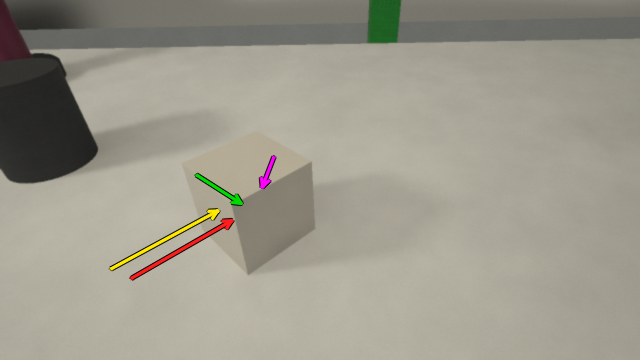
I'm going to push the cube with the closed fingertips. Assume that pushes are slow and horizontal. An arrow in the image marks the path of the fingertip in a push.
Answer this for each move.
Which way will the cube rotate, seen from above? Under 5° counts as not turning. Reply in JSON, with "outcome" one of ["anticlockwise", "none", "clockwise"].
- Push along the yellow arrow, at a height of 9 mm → {"outcome": "clockwise"}
